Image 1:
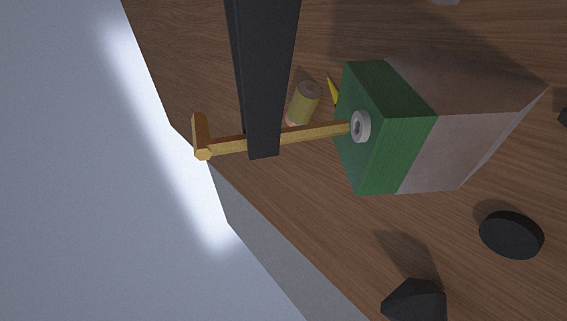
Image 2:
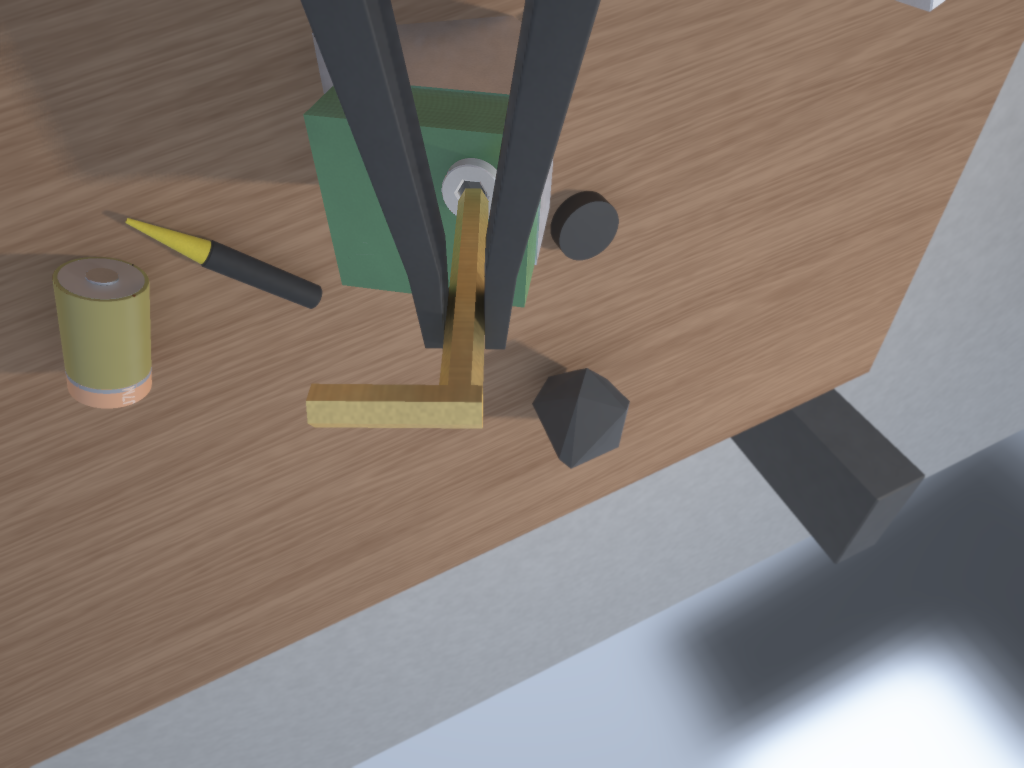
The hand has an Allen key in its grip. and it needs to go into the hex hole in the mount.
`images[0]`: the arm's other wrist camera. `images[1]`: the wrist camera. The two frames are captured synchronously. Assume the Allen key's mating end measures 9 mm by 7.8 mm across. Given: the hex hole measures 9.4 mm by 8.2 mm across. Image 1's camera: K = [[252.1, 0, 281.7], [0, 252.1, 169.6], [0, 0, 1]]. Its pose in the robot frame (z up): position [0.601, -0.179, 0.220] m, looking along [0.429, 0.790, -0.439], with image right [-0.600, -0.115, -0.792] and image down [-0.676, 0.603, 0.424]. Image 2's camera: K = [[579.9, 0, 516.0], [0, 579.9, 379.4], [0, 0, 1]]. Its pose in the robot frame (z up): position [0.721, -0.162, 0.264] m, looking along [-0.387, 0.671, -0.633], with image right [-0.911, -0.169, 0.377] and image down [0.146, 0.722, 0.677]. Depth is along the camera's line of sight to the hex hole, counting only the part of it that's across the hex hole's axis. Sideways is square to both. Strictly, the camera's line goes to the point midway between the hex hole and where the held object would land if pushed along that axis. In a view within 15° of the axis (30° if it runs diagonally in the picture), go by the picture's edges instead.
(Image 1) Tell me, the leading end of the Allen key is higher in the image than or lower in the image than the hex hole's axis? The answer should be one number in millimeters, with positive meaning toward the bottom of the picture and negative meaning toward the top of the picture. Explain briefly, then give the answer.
Leading end at (346, 126), hex hole at (356, 126)
Gap along the axis ≈ 6.9 mm
Pushed straight in, it lands at (358, 125)
Its miss has a component of 1.1 px toward the top of the picture
Scale that way ≈ 1.72 px/mm
Offset = 1.1 / 1.72 = 0.6 mm
So: -0.6
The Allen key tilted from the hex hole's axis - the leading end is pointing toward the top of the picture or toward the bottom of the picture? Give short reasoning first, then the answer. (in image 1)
Leading end at (346, 126)
50 mm back along its center line: (263, 139)
If it were straight, that would be at (260, 130)
The difference has a component of 8.9 px toward the bottom of the picture
At about 1.83 px/mm, that's 8.9 / 1.83 = 4.9 mm
Its back end leans asin(4.9 / 50) = 6° that way, so its leading end points toward the top of the picture
So: Up
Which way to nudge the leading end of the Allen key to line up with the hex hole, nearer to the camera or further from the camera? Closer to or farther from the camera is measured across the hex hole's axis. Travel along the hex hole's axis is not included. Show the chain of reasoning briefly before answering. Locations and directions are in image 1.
Image 1: leading end at (346, 126), hex hole at (356, 126)
Image 2: leading end at (473, 199), hex hole at (471, 195)
Let g be the gap along the axis, d the offset away from image 1's camera, and s the offset downward in image 1
s ≈ -0.6 mm
In image 1 it looks 5.2 mm out along the axis: 0.93 g + 0.38 d = 5.2
In image 2 it looks 1.0 mm out along the axis: 0.52 g + 0.73 d + 0.44 s = 1.0
Solving: g = 6.9 mm, d = -3.2 mm
So: Further
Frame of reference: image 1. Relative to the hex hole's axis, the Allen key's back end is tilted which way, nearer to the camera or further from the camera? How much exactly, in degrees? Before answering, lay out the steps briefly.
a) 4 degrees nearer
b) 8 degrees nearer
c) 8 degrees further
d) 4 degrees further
If it were straight, the Allen key would be seen about 70° from end-on
It's seen about 62° from end-on
Its back end leans 70 - 62 = 8° nearer to the camera, so its leading end points further from the camera
So: b
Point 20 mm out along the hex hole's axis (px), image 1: (323, 128)
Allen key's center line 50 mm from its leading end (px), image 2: (466, 306)
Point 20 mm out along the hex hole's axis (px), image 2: (457, 229)
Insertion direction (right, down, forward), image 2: [0.15, -0.71, 0.69]
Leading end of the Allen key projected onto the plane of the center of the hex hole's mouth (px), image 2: (478, 188)
